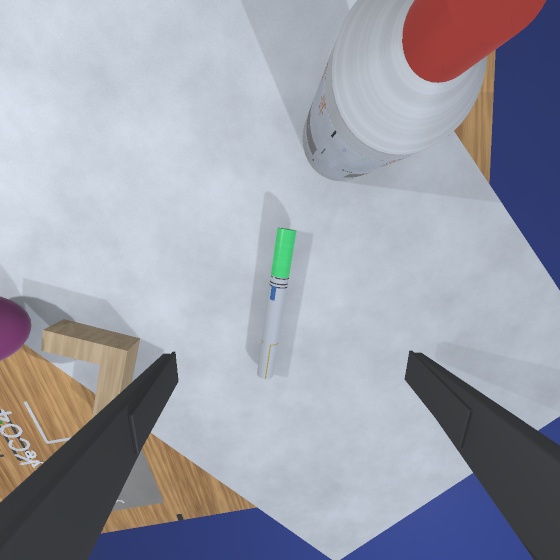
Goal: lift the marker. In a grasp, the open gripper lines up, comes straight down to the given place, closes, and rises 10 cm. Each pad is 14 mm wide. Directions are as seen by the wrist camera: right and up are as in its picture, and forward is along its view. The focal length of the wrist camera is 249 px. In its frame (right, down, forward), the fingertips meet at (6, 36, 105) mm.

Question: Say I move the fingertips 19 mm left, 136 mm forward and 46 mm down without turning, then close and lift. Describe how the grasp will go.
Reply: It's held firmly, and lifts cleanly.

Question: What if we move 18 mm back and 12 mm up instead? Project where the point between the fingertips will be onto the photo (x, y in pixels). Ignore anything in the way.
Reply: (296, 348)

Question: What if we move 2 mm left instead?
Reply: (288, 365)

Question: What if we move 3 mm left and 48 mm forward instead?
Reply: (285, 338)

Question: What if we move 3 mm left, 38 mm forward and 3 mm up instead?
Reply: (284, 337)

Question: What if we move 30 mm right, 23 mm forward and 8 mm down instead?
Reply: (350, 366)

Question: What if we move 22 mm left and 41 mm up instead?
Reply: (242, 268)

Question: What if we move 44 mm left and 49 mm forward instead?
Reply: (218, 338)

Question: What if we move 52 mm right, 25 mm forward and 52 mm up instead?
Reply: (390, 249)
